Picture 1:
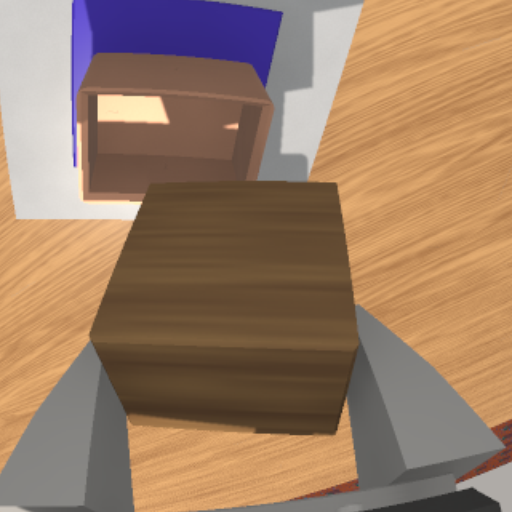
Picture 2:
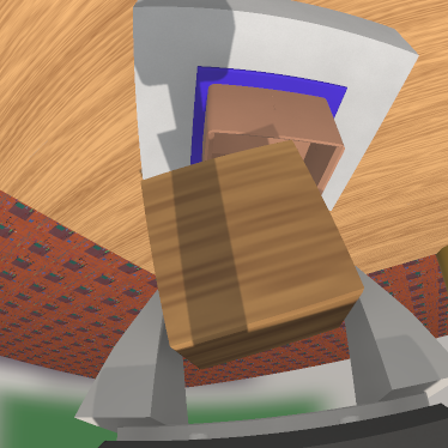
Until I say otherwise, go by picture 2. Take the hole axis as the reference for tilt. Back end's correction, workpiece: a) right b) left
b

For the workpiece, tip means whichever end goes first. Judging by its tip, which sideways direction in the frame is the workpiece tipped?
Left

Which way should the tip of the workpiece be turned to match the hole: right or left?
Right

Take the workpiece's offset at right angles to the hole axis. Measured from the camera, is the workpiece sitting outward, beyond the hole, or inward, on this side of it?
Inward

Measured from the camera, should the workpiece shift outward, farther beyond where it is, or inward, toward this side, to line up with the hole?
Outward

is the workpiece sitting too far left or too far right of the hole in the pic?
too far left

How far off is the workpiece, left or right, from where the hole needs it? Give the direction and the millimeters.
20.4 mm left

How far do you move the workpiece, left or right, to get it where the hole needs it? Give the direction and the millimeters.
20.4 mm right

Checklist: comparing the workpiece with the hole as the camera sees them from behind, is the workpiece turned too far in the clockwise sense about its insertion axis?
No

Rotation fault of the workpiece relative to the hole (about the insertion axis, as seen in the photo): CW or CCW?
CCW

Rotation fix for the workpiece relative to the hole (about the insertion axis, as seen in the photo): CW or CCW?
CW

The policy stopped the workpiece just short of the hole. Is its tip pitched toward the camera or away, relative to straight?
Its tip is pitched toward the camera.

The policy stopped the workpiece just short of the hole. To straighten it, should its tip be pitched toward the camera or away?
Its tip should be pitched away from the camera.

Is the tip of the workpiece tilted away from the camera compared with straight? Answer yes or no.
no
